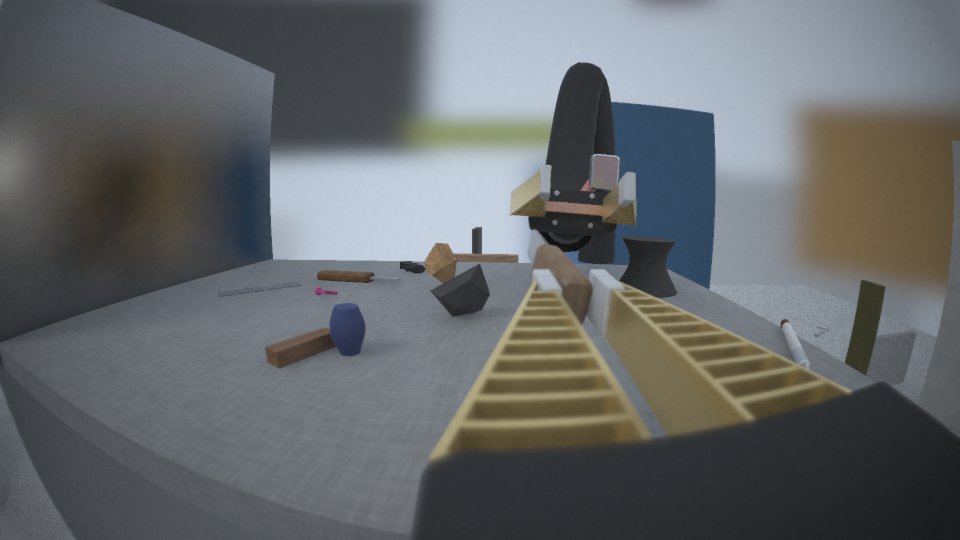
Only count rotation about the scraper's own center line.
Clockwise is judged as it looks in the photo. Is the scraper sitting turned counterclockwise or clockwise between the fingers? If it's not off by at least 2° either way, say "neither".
clockwise
